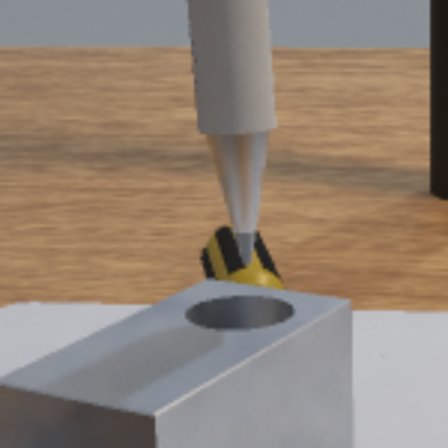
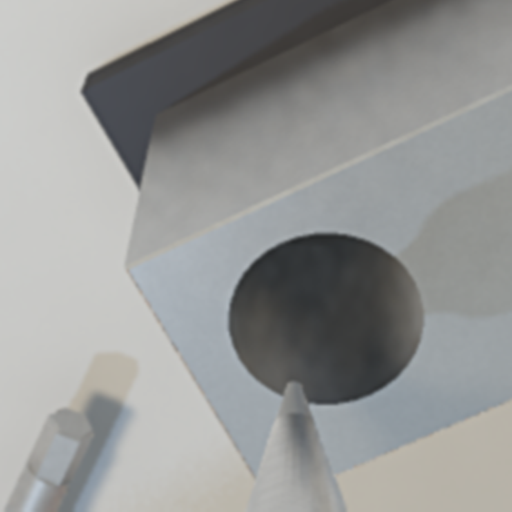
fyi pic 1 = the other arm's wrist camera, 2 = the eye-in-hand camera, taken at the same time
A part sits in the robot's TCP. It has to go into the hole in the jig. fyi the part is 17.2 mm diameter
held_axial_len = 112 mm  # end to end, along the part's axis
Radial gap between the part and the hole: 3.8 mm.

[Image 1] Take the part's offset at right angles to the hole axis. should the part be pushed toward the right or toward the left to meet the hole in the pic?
toward the left
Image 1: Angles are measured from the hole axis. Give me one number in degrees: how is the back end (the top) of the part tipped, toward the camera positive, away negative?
-4°
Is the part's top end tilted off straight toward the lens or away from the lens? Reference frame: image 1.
Away from the lens, 4 degrees.
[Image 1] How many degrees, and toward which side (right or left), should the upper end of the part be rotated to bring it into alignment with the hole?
2° to the right
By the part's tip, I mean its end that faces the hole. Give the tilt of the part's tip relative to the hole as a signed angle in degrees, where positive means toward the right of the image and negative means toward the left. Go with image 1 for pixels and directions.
+2°
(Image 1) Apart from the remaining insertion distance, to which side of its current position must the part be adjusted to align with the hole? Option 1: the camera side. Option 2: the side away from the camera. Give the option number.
1
